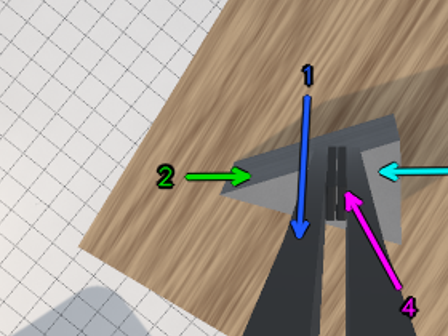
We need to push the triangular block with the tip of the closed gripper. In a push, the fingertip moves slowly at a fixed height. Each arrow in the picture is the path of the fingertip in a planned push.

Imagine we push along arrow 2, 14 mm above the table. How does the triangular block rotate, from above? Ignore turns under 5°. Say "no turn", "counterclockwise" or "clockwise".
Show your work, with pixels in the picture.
The push goes from (187, 176) to (247, 176).
In the picture, it goes mostly right.
The center of mass is at (340, 175).
The push's line passes through the center of mass.
Pushing right, through the center of mass, slides it with almost no turn.
Answer: no turn
